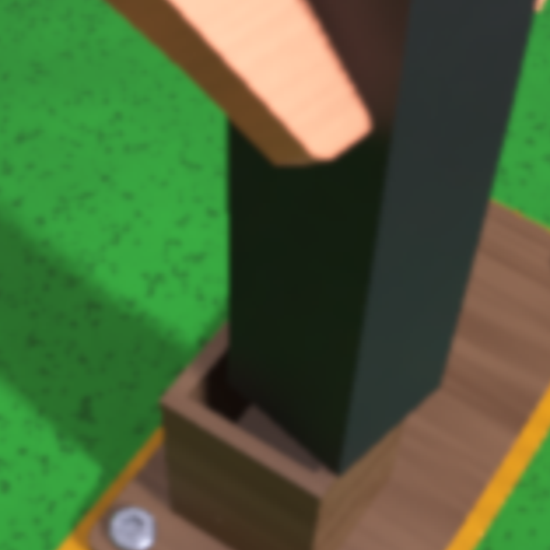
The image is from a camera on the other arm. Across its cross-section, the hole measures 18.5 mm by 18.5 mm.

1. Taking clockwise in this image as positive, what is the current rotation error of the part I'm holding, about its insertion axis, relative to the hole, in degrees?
+11°

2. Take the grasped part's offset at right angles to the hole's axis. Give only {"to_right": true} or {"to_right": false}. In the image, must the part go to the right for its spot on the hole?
{"to_right": false}

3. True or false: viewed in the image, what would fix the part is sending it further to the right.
False
